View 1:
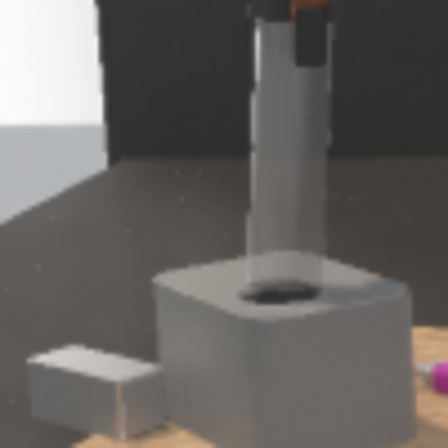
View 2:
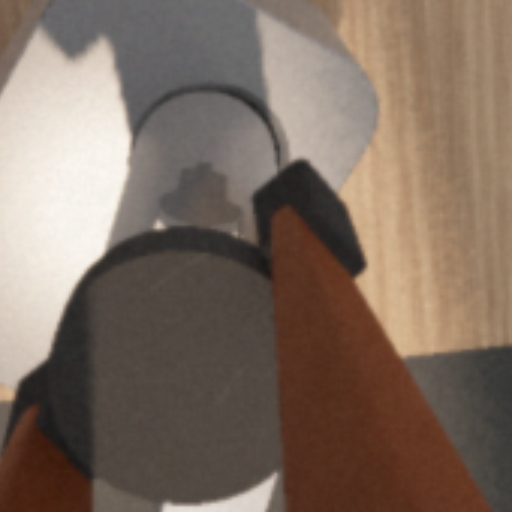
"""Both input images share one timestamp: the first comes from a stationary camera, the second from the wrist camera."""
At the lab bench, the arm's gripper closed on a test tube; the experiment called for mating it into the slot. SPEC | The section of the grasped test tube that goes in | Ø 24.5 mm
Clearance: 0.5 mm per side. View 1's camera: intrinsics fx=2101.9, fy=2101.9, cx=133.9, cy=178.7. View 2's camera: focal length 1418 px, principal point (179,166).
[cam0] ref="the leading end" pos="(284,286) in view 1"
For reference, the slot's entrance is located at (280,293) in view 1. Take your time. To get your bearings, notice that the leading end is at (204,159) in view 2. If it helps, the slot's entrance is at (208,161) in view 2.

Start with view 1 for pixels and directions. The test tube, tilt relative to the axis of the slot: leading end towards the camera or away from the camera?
Towards

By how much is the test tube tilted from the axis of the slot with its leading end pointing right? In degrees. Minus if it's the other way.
-6

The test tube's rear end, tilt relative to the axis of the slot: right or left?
Right

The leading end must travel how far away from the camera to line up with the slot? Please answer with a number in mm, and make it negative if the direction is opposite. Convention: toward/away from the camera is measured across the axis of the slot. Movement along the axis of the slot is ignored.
-0.2

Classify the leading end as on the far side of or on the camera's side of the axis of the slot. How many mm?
Far side, 0.2 mm

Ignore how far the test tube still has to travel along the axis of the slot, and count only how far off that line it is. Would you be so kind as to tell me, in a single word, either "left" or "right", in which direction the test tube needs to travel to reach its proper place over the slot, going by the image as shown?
left

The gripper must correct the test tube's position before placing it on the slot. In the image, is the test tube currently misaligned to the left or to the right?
To the right
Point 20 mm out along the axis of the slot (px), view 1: (277,233)
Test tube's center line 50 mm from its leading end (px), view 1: (290,134)
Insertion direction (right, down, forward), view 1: [0.07, 0.98, 0.18]
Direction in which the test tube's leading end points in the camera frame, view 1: [-0.03, 0.99, 0.15]
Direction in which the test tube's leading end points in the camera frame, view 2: [0.04, -0.25, 0.97]
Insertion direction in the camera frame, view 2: [-0.05, -0.31, 0.95]
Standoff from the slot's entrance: 2.3 mm
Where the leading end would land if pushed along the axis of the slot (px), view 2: (203,155)
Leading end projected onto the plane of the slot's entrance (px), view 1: (285,293)

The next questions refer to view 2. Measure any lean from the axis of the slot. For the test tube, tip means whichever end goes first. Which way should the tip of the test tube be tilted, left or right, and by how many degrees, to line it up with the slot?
Left, 4 degrees

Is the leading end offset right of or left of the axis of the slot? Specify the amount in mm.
Left, 0.7 mm
